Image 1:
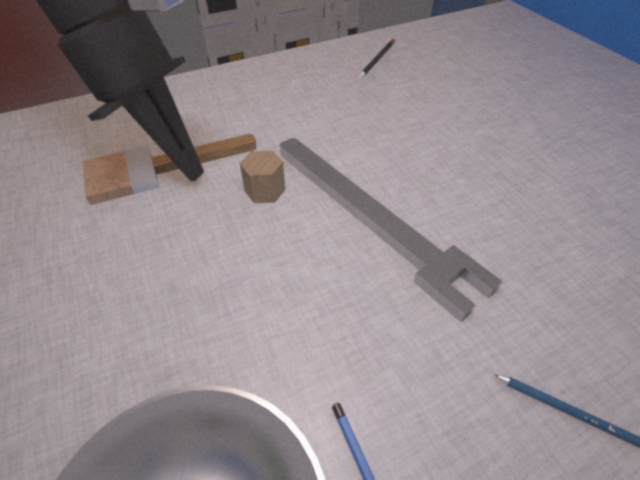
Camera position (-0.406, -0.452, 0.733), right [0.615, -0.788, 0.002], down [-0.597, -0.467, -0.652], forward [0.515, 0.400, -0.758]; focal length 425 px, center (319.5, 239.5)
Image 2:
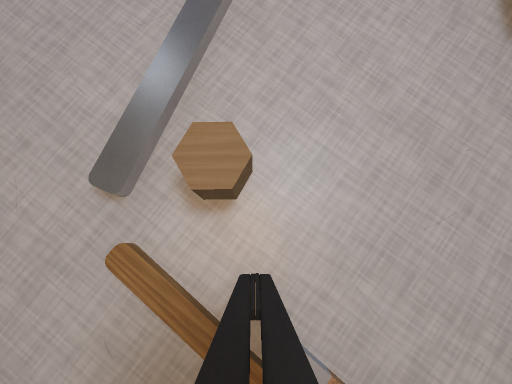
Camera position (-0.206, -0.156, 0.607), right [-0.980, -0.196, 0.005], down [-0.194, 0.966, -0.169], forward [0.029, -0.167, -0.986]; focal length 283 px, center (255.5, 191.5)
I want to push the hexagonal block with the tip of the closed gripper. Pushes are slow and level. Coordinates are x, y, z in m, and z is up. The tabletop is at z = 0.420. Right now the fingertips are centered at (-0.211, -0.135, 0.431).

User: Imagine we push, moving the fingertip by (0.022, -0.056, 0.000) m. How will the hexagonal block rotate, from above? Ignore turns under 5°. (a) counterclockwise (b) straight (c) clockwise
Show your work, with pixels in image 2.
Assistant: The push goes from (255, 278) to (238, 182).
In image 2, it goes mostly up.
The center of mass is at (216, 164).
The push's line passes right of the center of mass.
Pushing up, right of the center of mass, turns it counterclockwise.
Answer: a
